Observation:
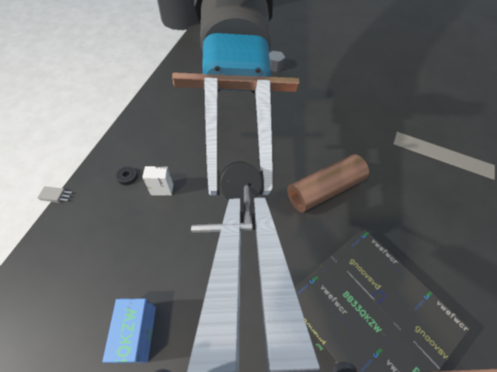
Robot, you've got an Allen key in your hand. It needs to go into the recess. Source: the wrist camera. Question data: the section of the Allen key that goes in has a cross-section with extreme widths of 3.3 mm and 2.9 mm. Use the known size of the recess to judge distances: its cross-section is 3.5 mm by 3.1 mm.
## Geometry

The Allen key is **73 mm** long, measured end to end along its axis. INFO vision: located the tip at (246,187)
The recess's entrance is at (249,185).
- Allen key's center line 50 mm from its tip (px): (247,211)
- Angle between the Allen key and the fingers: 6 degrees
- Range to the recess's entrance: 20.2 cm
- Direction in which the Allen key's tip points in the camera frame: [-0.02, -0.24, 0.97]
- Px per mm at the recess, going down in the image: 1.4

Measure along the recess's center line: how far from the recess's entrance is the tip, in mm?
Unclear when looking along the axis: roughly 3 to 24 mm. A side view would help.
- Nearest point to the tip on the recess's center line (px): (250,186)
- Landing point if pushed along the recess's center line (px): (245,185)
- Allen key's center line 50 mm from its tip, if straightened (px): (257,200)

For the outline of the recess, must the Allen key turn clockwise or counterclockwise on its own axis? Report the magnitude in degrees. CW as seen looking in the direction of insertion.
Unclear from this view: probably between 42 degrees clockwise and 9 degrees counterclockwise. A closer look or another angle would help.

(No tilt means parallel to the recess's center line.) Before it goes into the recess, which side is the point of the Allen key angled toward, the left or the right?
It's angled toward the right.

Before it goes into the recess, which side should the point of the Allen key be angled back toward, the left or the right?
It should be angled back toward the left.

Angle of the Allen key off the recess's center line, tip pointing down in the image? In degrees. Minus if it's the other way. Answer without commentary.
-6

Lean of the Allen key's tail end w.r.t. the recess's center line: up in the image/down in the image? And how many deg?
Down, 6 degrees
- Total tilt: 9 degrees
